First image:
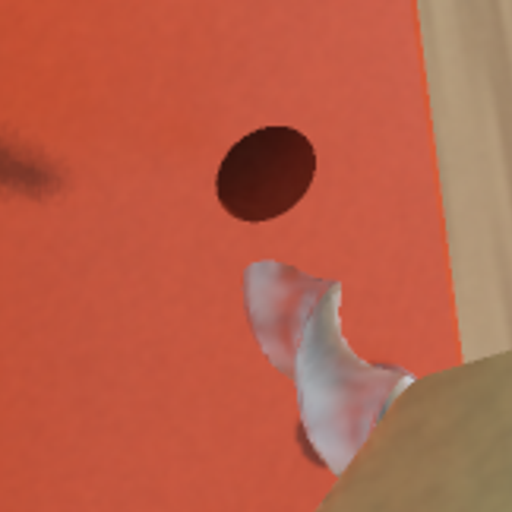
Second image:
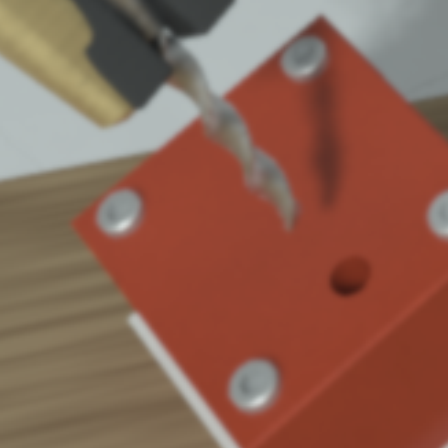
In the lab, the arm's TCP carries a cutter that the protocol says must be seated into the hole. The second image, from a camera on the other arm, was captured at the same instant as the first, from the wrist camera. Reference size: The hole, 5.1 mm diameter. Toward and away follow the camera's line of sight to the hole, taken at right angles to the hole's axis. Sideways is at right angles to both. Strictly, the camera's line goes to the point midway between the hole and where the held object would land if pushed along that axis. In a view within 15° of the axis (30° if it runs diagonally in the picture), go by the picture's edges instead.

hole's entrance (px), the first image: (266, 173)
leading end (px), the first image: (281, 284)
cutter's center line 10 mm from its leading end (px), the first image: (336, 372)
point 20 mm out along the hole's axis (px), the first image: (374, 316)
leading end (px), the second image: (292, 215)
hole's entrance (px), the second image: (350, 276)
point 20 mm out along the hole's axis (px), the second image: (276, 179)
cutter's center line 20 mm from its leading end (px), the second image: (212, 112)
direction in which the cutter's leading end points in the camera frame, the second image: [0.38, 0.66, 0.65]
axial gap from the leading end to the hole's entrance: 12 mm
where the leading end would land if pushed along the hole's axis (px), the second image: (334, 270)
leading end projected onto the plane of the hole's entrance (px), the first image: (227, 204)

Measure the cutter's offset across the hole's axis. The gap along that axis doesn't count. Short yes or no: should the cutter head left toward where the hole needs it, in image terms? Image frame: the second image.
No

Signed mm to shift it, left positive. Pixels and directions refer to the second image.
-1 mm

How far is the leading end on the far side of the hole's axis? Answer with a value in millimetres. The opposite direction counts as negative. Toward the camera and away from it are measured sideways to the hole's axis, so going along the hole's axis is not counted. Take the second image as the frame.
2

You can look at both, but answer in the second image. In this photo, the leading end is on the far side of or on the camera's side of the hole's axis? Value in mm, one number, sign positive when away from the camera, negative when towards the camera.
2

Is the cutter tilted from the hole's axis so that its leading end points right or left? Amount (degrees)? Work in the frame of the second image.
0.2° right
